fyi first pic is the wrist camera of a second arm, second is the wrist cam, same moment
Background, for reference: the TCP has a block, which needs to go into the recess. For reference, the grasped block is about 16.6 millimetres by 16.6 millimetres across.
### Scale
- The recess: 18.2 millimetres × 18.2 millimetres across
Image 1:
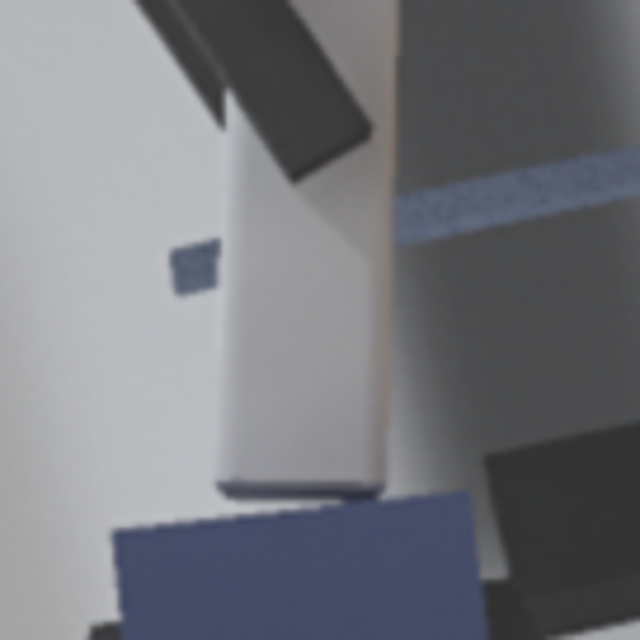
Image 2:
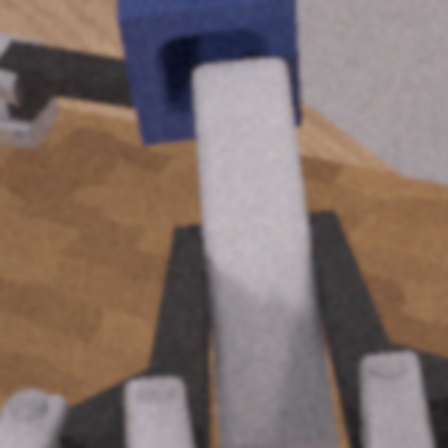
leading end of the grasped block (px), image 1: (300, 496)
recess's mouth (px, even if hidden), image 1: (292, 526)
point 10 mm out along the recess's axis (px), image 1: (281, 424)
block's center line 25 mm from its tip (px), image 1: (306, 248)
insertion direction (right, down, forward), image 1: [0.11, 0.99, -0.02]
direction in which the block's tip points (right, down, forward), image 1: [-0.02, 1.00, 0.01]
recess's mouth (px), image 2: (214, 75)
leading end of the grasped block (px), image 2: (241, 89)
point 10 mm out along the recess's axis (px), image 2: (219, 112)
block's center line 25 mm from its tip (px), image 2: (253, 202)
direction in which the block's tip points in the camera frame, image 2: [-0.11, -0.83, 0.55]
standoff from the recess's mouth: 3.3 mm
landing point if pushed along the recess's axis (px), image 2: (239, 77)
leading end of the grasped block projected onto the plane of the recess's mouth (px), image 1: (304, 529)
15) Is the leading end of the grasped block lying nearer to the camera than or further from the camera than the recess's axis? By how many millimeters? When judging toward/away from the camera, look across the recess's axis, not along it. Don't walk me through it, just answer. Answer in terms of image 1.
4.5 mm further
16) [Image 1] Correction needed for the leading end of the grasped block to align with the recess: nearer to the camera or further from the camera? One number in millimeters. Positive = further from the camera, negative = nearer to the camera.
-4.5
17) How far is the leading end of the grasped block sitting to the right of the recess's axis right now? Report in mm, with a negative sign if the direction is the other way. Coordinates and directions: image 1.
1.1
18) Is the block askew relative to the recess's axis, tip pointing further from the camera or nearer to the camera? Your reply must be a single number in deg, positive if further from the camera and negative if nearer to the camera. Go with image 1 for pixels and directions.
2
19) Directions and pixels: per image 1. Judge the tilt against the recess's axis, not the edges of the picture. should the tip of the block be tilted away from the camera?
no
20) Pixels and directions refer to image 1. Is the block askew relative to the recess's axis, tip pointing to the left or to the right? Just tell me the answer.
left
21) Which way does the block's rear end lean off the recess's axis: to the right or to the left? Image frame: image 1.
right
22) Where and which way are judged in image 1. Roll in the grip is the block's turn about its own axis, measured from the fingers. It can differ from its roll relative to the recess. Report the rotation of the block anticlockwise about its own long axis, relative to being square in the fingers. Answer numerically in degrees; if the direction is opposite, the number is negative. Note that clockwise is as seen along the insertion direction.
0
